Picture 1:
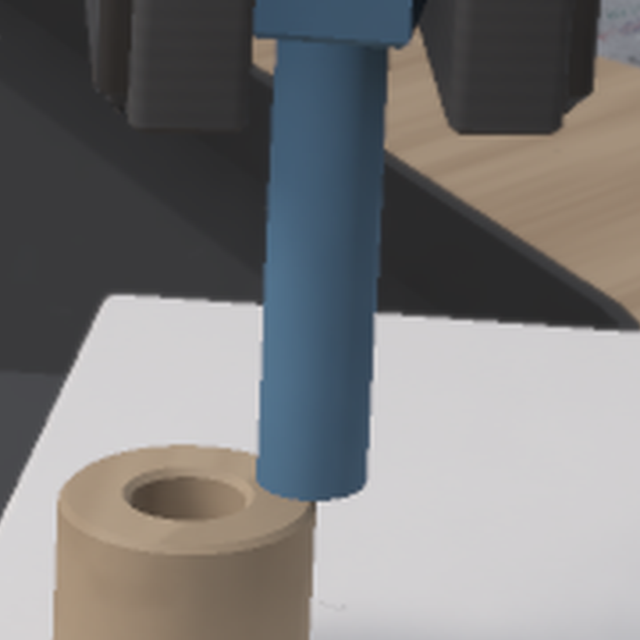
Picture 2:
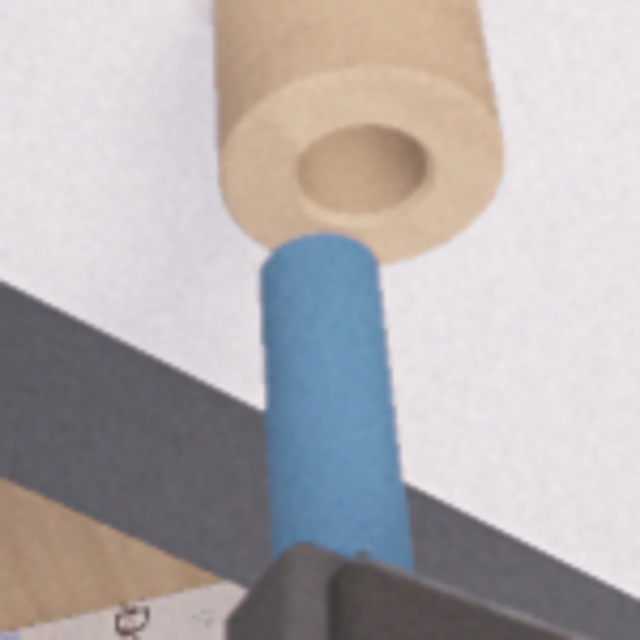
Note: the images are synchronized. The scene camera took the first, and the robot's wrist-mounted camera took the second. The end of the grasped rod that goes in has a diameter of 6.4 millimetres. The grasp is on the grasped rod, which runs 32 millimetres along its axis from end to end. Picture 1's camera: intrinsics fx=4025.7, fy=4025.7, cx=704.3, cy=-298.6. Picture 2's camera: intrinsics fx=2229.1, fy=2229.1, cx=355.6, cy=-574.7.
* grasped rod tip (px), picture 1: [311, 478]
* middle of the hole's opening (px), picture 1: [188, 493]
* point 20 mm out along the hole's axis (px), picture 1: [203, 158]
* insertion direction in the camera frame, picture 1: [-0.07, 0.97, 0.21]
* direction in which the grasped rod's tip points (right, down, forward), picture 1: [-0.07, 0.97, 0.21]
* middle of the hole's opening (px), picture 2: [363, 176]
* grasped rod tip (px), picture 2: [319, 275]
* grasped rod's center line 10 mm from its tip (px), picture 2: [333, 448]
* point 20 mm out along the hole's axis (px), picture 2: [402, 548]
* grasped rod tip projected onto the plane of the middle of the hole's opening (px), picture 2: [319, 272]
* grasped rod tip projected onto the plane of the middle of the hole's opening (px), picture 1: [311, 481]
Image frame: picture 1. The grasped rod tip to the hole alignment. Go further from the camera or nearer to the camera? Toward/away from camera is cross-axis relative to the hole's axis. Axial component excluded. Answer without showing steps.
nearer
